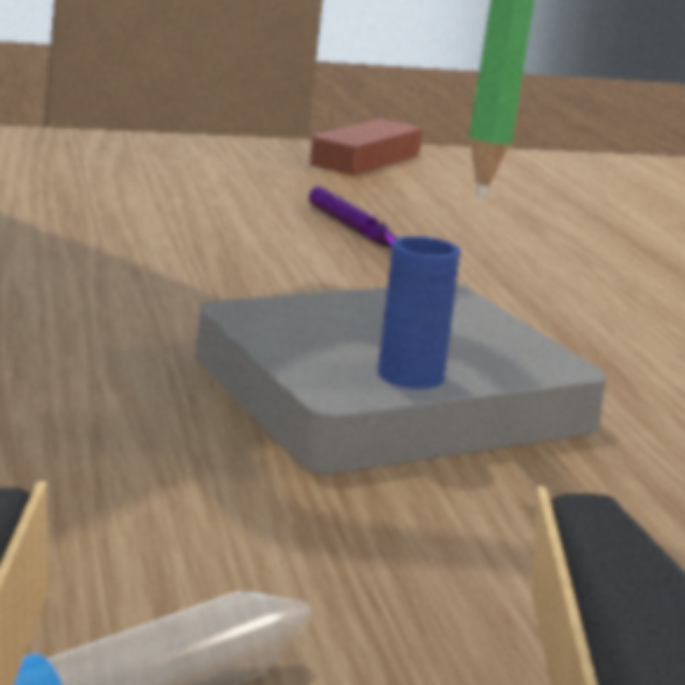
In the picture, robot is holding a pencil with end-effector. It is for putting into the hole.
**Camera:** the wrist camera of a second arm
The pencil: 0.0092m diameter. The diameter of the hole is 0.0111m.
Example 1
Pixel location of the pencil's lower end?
x=480, y=199

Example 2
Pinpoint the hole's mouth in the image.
x=426, y=246

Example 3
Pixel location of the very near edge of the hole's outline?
x=425, y=254

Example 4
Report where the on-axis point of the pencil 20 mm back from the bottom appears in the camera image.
x=496, y=96

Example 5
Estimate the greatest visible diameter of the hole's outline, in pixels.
56

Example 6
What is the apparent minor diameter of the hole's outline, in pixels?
16

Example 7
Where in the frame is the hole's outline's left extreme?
x=398, y=242

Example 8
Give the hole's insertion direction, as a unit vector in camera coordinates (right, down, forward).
[-0.11, 0.98, 0.13]

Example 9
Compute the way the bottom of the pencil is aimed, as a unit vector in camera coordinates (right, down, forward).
[-0.15, 0.99, 0.07]

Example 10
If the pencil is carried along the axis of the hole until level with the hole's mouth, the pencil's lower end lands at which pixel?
x=472, y=259

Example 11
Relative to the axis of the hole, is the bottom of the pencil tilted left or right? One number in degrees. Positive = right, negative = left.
-2

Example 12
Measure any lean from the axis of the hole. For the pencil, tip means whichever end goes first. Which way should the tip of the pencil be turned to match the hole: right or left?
Right

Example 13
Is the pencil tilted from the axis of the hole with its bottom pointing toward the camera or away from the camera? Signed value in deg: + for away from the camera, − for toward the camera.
-4

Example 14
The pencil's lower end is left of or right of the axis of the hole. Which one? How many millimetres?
9.3 mm right

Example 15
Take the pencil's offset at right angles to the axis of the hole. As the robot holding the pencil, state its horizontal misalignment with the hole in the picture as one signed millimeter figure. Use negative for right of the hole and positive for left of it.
-9.3 mm
